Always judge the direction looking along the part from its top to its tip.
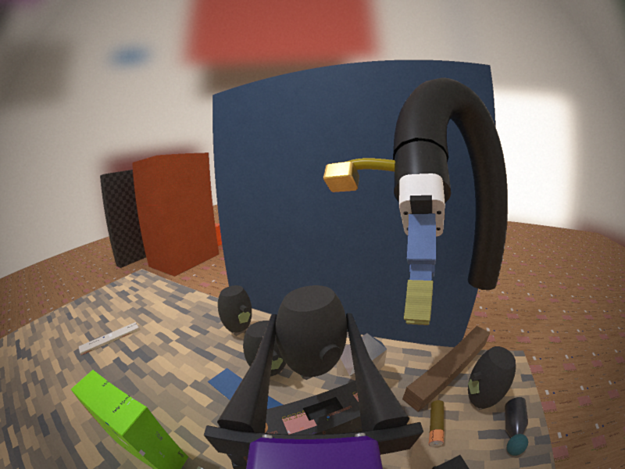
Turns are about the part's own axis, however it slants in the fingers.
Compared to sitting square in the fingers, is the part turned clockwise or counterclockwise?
counterclockwise

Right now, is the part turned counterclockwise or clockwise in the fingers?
counterclockwise
